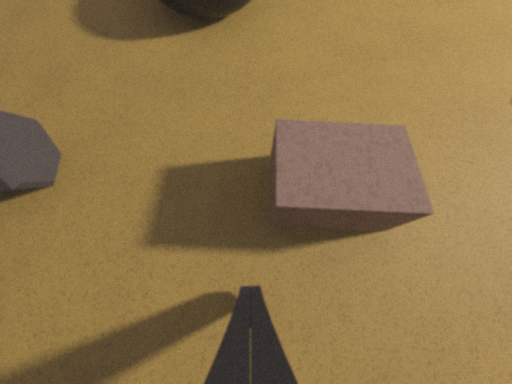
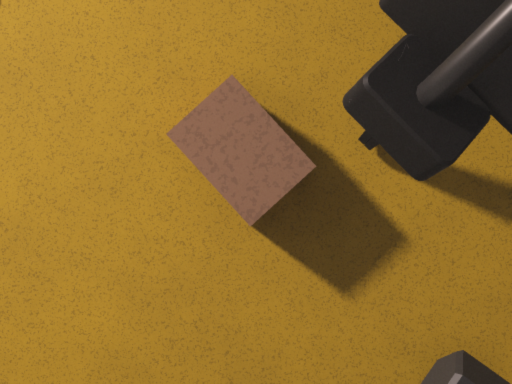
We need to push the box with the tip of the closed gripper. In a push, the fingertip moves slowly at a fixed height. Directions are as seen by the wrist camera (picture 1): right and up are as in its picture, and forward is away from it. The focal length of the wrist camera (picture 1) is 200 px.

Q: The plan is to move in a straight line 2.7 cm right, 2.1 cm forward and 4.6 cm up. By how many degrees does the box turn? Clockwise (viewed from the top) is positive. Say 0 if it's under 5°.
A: 14
